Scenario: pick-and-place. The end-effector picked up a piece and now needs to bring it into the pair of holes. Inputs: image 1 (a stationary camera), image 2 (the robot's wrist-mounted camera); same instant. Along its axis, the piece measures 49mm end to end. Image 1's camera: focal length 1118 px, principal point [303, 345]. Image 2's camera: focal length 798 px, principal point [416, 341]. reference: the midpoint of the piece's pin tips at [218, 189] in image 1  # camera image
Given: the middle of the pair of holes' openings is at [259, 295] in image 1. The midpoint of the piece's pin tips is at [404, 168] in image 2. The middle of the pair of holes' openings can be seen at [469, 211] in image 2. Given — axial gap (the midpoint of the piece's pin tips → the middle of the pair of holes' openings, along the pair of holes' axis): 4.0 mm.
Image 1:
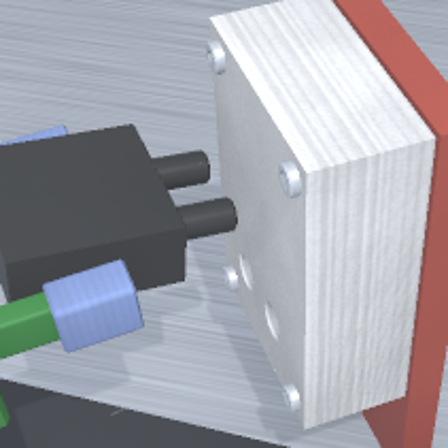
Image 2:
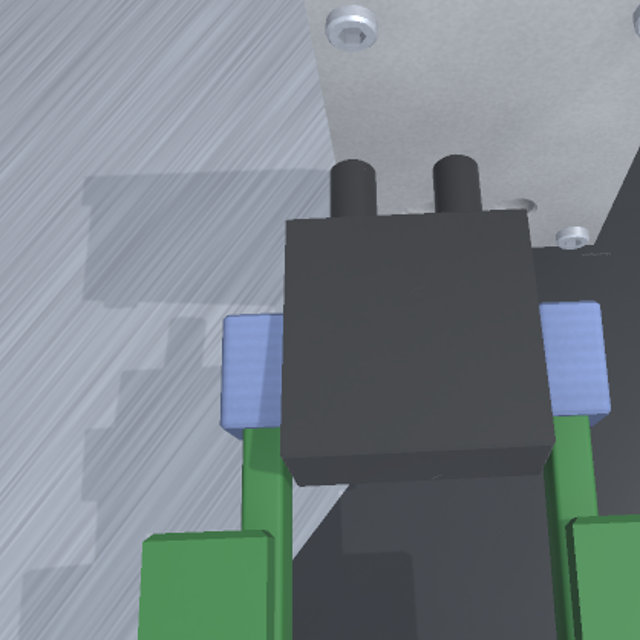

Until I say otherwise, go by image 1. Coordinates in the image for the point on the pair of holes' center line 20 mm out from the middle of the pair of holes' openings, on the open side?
[174, 320]
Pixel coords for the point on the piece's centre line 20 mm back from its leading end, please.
[128, 206]
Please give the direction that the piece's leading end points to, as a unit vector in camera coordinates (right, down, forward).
[0.91, -0.22, 0.34]
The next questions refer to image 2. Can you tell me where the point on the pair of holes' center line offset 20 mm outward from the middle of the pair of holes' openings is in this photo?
[476, 310]
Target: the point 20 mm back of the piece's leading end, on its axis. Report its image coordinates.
[409, 277]
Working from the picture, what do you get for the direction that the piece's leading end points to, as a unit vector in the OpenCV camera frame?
[-0.05, -0.91, 0.42]
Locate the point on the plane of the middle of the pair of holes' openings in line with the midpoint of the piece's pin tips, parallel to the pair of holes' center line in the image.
[403, 146]
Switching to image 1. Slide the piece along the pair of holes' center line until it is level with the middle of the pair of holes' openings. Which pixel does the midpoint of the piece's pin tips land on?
[236, 184]
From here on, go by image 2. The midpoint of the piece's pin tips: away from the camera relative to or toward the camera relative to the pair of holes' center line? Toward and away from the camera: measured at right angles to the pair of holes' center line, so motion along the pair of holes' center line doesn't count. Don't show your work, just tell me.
toward
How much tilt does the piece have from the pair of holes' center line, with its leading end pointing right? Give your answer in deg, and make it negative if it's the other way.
-1
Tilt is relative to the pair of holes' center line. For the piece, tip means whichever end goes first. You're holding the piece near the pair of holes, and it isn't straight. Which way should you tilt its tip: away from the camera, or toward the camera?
toward
